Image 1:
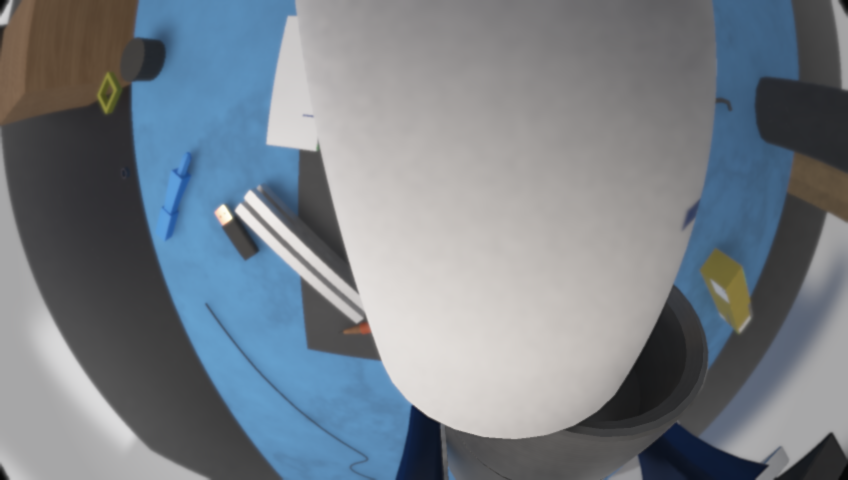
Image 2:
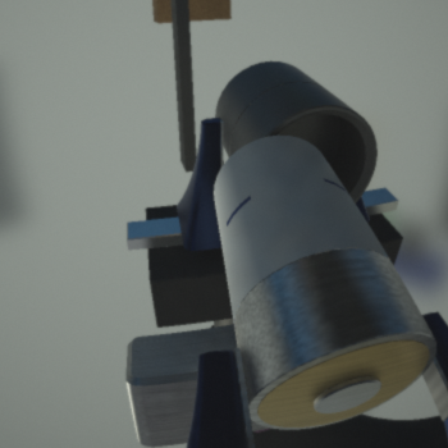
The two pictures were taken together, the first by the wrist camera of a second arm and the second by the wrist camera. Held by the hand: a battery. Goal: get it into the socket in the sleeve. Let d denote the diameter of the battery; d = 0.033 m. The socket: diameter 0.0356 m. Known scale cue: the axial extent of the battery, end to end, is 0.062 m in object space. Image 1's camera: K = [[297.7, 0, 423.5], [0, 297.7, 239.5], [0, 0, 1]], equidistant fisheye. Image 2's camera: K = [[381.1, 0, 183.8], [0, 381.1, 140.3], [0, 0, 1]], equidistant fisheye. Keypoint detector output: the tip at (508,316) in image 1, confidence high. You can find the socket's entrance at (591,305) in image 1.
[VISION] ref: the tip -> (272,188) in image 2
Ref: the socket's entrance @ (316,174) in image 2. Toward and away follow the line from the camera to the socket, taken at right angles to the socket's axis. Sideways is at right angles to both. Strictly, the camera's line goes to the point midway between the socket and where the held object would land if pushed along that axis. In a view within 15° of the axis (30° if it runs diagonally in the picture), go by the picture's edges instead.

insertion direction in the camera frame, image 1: [0.03, 0.87, 0.49]
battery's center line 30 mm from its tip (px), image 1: (510,49)
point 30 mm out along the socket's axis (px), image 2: (366,241)
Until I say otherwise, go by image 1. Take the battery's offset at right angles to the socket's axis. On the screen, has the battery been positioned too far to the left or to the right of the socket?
It has been positioned too far to the left.
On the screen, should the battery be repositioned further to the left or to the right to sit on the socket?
It should be repositioned further to the right.
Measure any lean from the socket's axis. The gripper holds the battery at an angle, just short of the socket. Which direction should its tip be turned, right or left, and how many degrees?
Left, 4 degrees
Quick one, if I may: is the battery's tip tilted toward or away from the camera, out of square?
Away
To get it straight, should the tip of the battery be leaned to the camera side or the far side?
Lean it 3° to the camera side.
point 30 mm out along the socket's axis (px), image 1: (641,88)
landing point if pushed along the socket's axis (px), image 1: (507,324)
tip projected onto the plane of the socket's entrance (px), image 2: (271,185)
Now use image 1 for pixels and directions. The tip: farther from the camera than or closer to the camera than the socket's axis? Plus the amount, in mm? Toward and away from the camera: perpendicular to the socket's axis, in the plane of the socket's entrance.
closer, 8.9 mm
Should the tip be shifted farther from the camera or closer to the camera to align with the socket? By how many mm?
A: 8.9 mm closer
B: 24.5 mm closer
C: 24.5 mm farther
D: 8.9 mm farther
D
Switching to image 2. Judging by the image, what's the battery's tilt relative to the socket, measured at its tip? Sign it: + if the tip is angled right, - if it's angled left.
4°
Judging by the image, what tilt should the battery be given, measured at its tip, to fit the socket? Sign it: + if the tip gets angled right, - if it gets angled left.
-4°
